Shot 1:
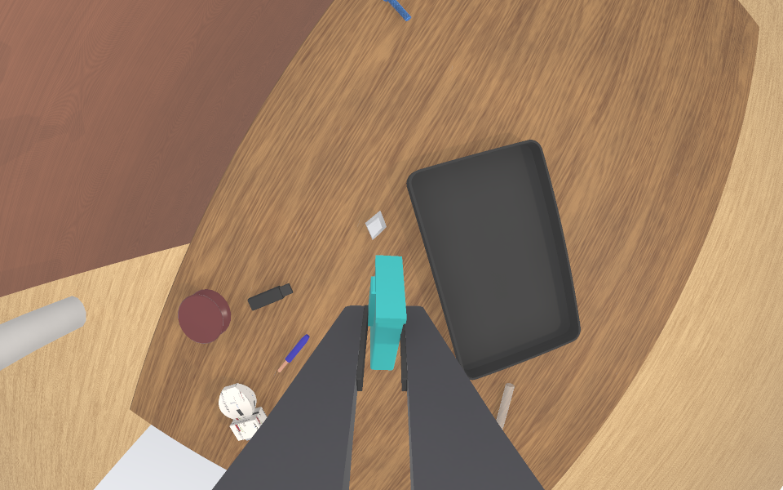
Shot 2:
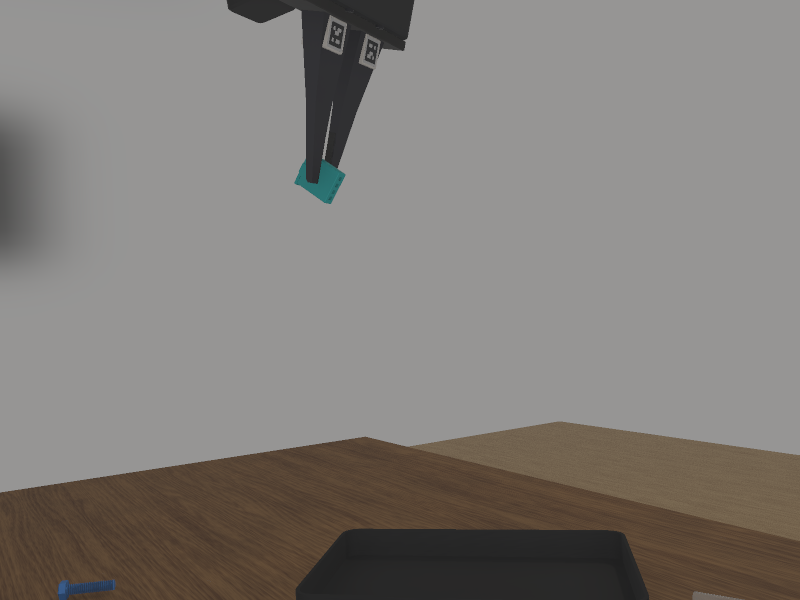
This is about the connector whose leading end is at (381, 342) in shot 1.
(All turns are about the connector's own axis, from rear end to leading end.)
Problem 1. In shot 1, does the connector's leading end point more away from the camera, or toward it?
Away
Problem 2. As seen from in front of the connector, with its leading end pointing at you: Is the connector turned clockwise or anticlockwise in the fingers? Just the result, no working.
Clockwise
